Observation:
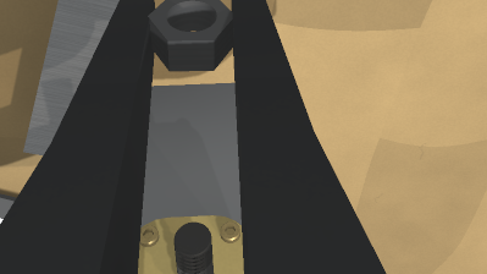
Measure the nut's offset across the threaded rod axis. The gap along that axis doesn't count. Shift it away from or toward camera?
Toward

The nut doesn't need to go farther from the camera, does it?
No, it doesn't.

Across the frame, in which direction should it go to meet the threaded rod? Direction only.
left

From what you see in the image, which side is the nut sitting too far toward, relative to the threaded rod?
The right
